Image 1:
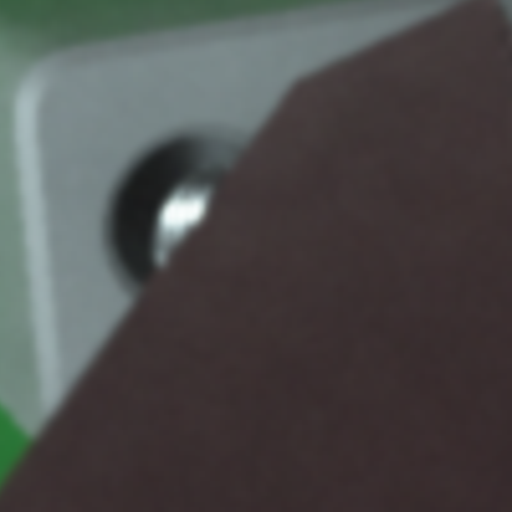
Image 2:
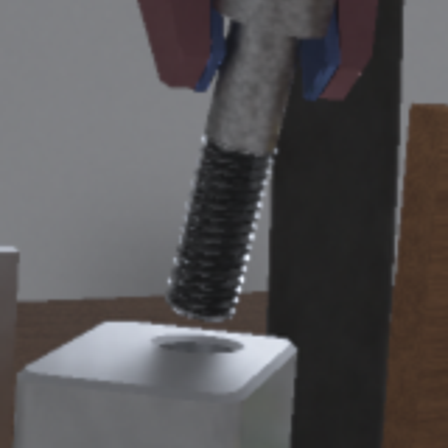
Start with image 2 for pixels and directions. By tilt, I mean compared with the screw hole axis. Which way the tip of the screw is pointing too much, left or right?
It points too much to the left.
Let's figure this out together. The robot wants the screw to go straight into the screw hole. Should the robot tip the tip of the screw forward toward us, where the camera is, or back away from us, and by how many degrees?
Forward toward us, 11 degrees.
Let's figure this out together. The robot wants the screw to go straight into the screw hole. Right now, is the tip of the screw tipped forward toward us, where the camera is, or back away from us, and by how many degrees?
Back away from us, 11 degrees.
